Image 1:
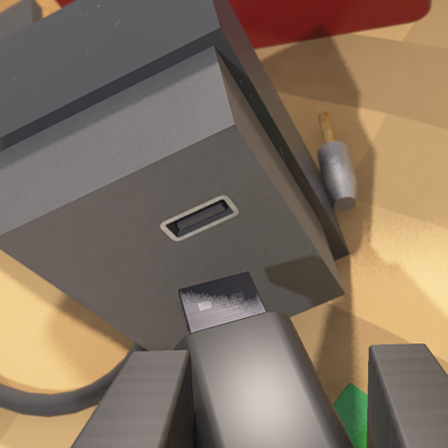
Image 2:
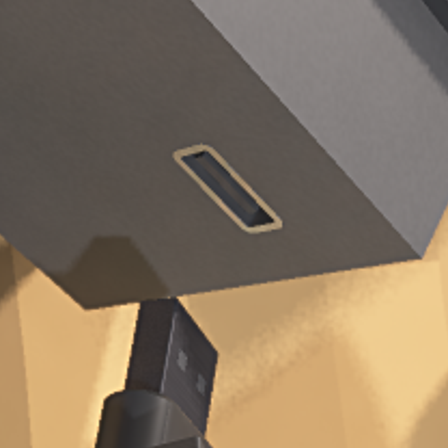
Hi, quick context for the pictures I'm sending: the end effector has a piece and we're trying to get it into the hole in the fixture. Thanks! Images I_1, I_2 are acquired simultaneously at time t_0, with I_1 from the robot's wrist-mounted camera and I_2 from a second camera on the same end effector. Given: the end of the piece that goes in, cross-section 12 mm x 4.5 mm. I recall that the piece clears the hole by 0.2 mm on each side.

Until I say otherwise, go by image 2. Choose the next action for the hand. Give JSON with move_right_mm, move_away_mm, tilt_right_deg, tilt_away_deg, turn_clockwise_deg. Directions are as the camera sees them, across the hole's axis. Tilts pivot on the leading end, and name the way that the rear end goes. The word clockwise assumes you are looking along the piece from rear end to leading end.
{"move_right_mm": -2.4, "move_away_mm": 1.3, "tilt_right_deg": -16, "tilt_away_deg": 5, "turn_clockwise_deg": -23}

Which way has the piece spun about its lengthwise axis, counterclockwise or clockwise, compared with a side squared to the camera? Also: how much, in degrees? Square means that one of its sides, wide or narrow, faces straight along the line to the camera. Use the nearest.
27.7 degrees counterclockwise
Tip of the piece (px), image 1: (215, 289)
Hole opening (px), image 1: (199, 218)
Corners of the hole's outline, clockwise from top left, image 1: (164, 225), (223, 198), (234, 212), (177, 238)
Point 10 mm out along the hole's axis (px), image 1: (207, 260)
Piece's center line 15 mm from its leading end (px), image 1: (238, 353)
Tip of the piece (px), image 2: (180, 326)
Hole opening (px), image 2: (228, 189)
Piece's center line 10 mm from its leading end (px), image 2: (166, 410)
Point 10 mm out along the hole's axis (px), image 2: (190, 260)
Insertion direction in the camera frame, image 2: [0.43, -0.85, 0.31]
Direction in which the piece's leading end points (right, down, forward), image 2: [0.16, -0.92, 0.36]
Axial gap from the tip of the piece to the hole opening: 18.2 mm
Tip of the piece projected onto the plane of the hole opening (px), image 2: (249, 194)
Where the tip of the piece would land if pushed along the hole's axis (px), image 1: (200, 209)

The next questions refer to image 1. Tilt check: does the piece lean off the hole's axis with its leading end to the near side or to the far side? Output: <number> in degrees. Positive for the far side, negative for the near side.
15.3

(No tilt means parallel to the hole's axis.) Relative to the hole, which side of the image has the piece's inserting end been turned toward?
Left

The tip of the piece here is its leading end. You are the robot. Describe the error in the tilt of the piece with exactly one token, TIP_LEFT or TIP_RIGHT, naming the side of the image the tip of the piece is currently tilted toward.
TIP_LEFT
